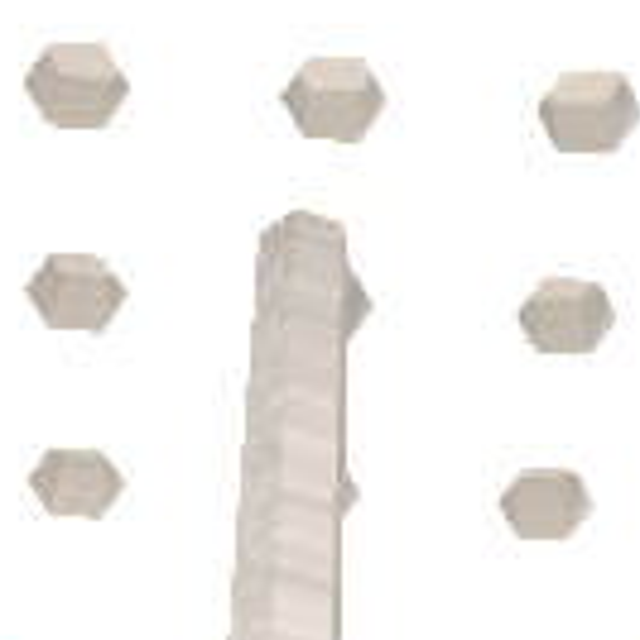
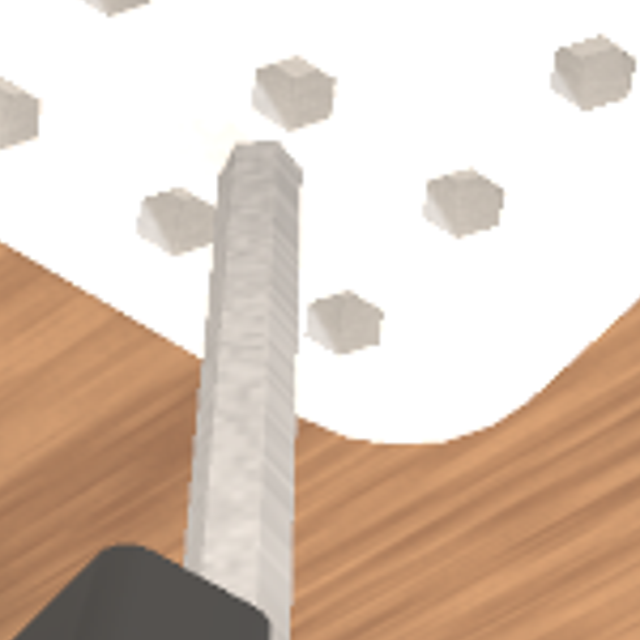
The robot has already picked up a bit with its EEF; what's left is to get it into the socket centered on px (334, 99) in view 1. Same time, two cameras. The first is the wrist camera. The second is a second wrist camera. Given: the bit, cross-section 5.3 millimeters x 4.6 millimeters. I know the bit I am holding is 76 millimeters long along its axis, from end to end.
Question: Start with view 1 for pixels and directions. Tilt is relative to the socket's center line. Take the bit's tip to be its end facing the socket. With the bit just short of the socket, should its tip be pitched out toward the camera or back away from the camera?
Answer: Back away from the camera
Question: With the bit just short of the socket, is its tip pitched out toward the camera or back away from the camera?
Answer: Out toward the camera
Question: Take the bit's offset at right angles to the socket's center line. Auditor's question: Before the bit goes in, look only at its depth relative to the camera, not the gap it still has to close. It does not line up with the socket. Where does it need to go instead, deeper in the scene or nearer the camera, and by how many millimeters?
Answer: Nearer the camera, 7.9 mm
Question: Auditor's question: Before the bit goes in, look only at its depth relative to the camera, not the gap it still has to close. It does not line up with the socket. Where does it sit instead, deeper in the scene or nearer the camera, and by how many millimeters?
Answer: Deeper in the scene, 7.9 mm
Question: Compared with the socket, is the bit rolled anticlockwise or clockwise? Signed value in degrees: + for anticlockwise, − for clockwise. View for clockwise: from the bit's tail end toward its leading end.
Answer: -18.0
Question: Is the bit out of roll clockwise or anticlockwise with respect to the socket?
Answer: Clockwise
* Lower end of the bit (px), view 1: (304, 244)
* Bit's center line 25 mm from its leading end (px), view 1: (289, 557)
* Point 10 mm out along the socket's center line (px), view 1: (331, 187)
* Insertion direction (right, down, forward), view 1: [-0.01, -0.46, 0.89]
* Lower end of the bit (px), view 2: (260, 170)
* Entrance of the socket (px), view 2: (176, 221)
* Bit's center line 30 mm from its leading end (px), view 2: (242, 482)
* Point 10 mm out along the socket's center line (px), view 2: (158, 321)
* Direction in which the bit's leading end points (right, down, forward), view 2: [-0.04, -0.47, 0.88]
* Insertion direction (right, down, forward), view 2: [0.01, -0.54, 0.84]
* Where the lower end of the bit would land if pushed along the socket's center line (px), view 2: (262, 153)
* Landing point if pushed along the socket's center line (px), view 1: (305, 228)
